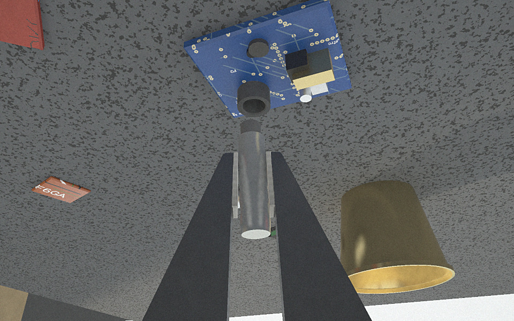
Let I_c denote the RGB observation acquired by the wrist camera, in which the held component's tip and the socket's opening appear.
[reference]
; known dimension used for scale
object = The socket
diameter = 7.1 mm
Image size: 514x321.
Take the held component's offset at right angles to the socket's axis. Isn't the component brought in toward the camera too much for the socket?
No

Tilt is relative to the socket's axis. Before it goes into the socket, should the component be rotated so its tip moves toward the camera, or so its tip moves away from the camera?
It should be rotated so its tip moves away from the camera.

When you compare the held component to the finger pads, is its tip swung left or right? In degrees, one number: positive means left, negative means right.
1

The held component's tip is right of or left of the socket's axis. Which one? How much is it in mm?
1 mm left

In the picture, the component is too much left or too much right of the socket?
Too much left
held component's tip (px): [250, 124]
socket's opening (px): [253, 107]
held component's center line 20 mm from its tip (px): [253, 183]
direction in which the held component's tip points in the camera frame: [-0.05, -0.87, 0.49]
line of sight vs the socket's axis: 51 degrees
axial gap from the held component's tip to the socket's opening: 5 mm
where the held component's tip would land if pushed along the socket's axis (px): [250, 110]
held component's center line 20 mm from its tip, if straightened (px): [251, 182]
